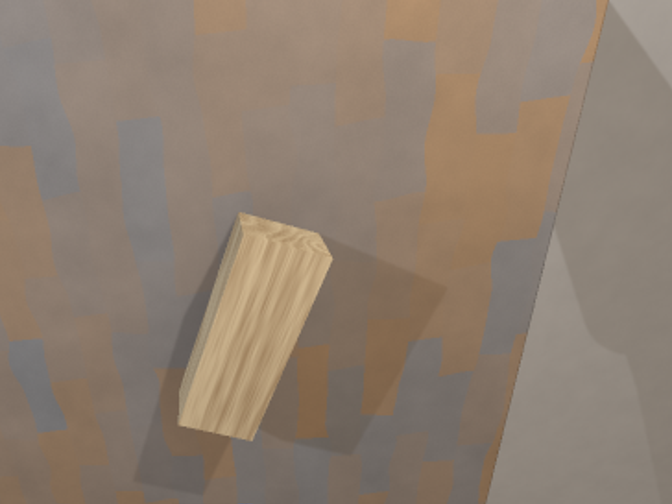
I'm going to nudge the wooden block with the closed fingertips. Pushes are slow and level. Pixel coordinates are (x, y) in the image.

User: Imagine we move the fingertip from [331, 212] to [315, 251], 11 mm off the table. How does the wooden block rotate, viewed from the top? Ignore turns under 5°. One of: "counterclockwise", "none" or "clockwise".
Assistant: none
